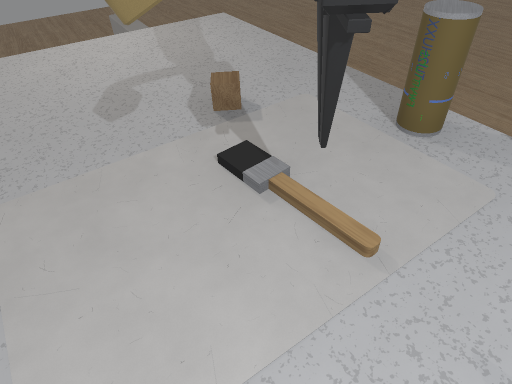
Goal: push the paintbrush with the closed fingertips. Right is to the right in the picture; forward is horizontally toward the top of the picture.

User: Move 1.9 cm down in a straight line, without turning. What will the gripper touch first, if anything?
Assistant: Nothing
